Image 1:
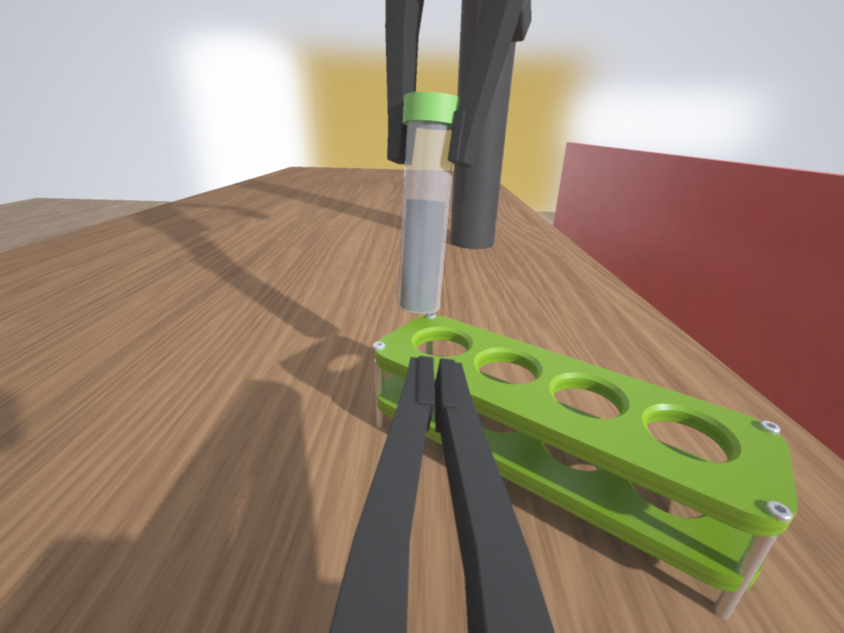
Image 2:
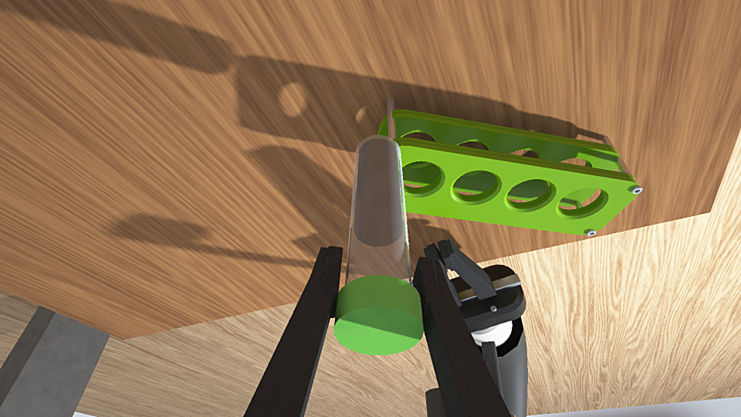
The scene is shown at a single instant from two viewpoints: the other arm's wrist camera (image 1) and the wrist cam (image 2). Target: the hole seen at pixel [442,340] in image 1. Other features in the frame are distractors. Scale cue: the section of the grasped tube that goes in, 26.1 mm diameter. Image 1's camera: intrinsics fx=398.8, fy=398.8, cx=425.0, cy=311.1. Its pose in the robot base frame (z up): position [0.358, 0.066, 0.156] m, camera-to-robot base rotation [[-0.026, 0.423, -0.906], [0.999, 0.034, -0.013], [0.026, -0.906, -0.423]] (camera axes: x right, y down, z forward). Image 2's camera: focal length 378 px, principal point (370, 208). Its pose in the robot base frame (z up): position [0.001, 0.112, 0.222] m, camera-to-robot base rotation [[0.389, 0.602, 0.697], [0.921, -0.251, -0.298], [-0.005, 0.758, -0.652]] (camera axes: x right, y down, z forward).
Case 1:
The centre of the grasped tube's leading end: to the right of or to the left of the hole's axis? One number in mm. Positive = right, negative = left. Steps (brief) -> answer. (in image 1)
Tip at (417, 308), hole at (442, 340)
Gap along the axis ≈ 3.2 mm
Pushed straight in, it lands at (417, 313)
Its miss has a component of 25.3 px left
Scale that way ≈ 1.73 px/mm
Offset = 25.3 / 1.73 = 14.6 mm
So: -14.6

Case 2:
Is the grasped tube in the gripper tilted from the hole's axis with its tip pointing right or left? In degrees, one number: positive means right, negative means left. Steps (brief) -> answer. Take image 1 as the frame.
Tip at (417, 308)
50 mm back along its center line: (424, 225)
If it were straight, that would be at (419, 227)
The difference has a component of 4.5 px right
At about 1.76 px/mm, that's 4.5 / 1.76 = 2.6 mm
Its back end leans asin(2.6 / 50) = 3° that way, so its tip points left
So: -3

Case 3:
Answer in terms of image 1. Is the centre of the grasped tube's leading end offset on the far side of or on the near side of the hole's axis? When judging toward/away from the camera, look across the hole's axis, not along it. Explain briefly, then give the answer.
Image 1: tip at (417, 308), hole at (442, 340)
Image 2: tip at (378, 153), hole at (419, 180)
Let g be the gap along the axis, d the offset away from image 1's camera, and s the offset to the right in image 1
s ≈ -14.6 mm
In image 1 it looks 18.8 mm out along the axis: 0.87 g + 0.49 d + 0.02 s = 18.8
In image 2 it looks -18.2 mm out along the axis: 0.71 g - 0.68 d - 0.16 s = -18.2
Solving: g = 3.1 mm, d = 33.4 mm
So: far side

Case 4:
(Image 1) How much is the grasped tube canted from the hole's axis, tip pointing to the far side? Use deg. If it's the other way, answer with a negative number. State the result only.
-8

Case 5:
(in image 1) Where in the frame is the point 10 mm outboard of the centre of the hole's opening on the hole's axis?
(443, 324)

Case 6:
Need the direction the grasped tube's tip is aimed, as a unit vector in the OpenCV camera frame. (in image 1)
[-0.08, 0.95, 0.29]

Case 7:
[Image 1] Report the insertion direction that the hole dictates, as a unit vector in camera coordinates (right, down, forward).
[-0.03, 0.91, 0.42]

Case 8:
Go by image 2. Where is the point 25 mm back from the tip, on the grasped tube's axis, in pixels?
(378, 179)

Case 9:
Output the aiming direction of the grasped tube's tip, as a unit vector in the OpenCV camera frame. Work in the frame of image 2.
[0.01, -0.65, 0.76]

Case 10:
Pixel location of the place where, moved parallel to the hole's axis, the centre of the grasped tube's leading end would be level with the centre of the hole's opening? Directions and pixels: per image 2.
(378, 150)
